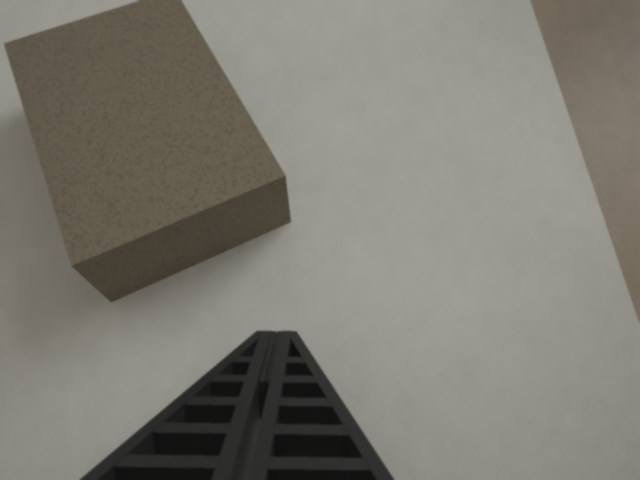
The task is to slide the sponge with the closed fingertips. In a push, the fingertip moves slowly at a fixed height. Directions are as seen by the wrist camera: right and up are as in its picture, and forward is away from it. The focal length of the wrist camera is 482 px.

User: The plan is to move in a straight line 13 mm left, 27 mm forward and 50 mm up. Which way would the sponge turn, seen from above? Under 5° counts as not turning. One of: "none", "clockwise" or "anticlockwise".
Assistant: anticlockwise

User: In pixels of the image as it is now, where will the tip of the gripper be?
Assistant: (247, 193)
